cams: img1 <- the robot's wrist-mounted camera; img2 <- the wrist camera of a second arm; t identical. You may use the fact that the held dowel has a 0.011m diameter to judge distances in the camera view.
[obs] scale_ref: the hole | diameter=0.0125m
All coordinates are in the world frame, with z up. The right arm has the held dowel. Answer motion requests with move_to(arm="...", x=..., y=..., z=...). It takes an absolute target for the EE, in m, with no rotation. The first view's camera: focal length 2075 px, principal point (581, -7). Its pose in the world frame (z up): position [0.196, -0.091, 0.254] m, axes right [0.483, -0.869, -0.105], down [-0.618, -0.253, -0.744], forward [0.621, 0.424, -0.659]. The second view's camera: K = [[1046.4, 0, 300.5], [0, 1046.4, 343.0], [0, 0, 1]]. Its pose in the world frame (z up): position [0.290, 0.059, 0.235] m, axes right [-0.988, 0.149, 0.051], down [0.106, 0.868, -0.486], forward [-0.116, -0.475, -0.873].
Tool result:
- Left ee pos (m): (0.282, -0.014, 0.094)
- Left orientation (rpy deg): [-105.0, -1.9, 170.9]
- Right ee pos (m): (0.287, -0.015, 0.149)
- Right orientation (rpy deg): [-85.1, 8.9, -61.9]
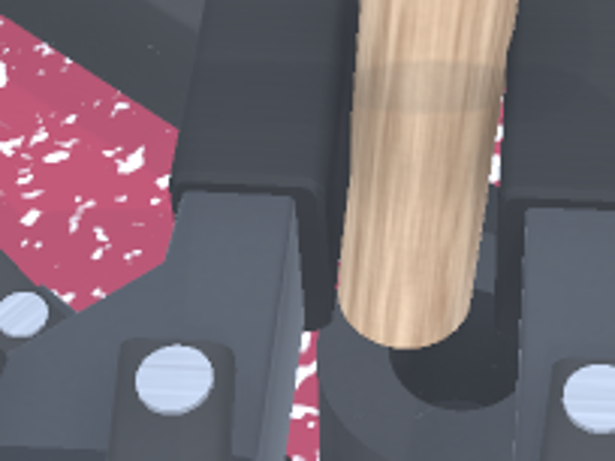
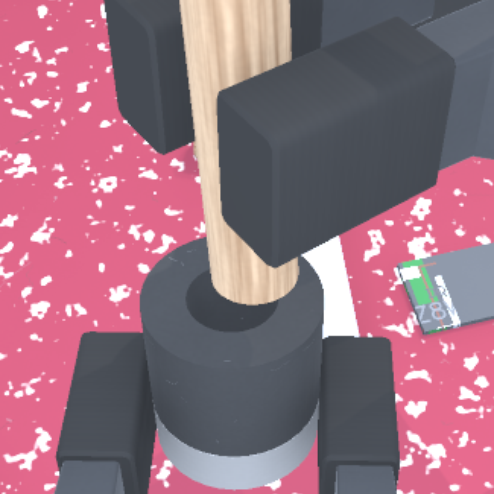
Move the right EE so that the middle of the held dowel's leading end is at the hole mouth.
move_to(arm="right", x=0.290, y=-0.018, z=0.141)
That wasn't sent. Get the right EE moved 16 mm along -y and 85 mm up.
move_to(arm="right", x=0.287, y=-0.031, z=0.234)
